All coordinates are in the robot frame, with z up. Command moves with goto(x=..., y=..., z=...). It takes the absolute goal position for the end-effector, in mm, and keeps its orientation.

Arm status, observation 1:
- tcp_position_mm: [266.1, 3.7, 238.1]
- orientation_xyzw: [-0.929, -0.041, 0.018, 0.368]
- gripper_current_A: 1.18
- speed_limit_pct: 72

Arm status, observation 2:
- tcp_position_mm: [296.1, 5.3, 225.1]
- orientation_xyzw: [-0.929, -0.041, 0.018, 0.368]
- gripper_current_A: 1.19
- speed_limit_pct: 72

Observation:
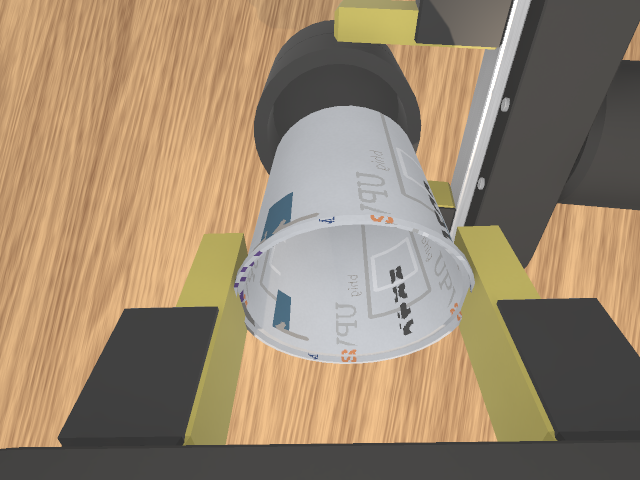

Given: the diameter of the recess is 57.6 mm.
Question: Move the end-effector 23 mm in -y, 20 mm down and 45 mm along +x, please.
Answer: goto(x=341.1, y=-17.7, z=205.1)

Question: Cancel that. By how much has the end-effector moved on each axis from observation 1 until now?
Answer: [30.0, 1.6, -13.0]

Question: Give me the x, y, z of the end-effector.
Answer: [296.1, 5.3, 225.1]
